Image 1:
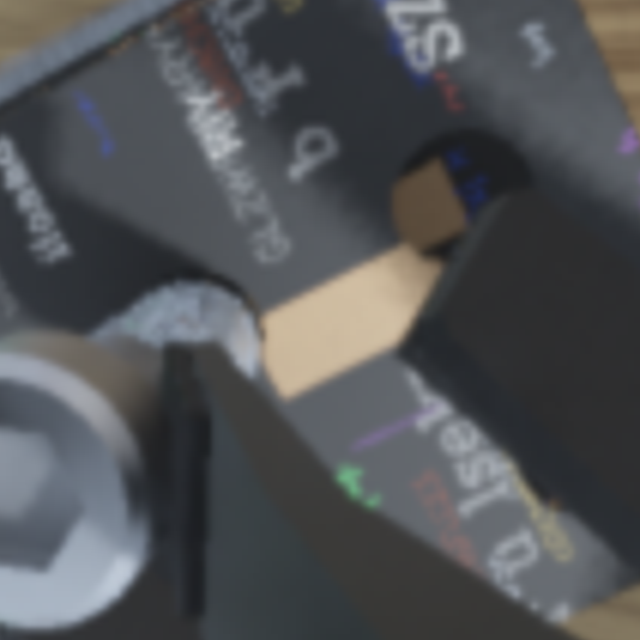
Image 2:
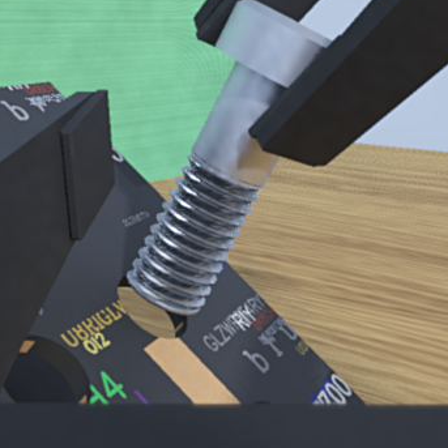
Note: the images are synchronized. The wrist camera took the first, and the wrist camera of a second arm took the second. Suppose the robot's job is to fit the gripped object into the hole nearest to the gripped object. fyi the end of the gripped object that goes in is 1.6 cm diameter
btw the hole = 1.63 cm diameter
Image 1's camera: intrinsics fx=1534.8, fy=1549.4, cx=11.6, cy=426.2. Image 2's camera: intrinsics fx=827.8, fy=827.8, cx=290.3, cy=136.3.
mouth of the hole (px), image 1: x=196, y=337
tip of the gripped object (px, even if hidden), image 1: x=197, y=344
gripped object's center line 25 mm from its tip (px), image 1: x=130, y=399
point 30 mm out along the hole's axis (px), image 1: x=204, y=411
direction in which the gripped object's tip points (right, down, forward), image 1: [0.39, -0.28, 0.88]
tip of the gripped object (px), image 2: x=162, y=294
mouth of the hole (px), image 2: x=153, y=305
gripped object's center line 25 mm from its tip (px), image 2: x=221, y=180
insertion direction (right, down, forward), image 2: [-0.63, 0.71, 0.32]
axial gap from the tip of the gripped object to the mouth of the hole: 3.2 mm
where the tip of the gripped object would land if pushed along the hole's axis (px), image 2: x=153, y=305
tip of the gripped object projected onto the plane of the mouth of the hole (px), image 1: x=196, y=337
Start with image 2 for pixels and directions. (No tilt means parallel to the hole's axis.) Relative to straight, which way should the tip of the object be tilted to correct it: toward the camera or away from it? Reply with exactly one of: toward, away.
away
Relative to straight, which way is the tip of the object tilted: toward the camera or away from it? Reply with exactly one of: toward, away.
toward
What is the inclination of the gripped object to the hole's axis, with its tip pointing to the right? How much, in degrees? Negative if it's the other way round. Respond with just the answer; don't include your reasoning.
14
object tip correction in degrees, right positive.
-14
